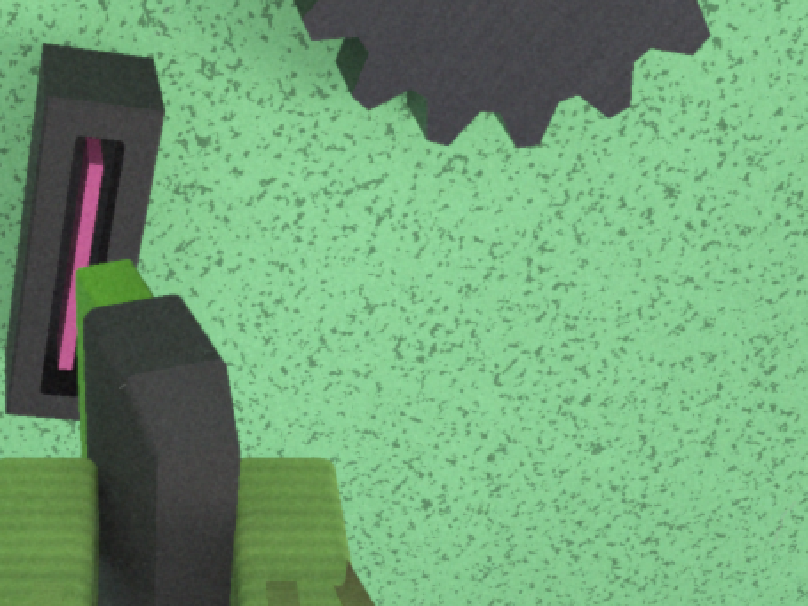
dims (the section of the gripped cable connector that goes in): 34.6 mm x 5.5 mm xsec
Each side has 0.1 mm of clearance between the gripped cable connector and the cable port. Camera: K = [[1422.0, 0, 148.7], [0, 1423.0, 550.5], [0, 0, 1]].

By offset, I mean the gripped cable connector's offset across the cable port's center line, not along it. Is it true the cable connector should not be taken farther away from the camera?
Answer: No
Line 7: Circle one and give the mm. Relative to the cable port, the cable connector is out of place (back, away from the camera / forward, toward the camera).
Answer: Forward, toward the camera, 4.6 mm
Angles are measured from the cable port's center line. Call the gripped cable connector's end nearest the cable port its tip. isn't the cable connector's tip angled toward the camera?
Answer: yes
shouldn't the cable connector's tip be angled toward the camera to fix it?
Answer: no
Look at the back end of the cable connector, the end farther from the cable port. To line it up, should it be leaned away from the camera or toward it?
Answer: Toward it
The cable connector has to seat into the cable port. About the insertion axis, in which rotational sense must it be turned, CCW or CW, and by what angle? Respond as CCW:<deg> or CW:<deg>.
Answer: CW:9.6
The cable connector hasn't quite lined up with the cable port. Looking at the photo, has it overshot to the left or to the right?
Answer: It has overshot to the right.
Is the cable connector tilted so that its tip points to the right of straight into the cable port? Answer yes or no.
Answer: no
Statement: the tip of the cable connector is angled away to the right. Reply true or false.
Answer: false
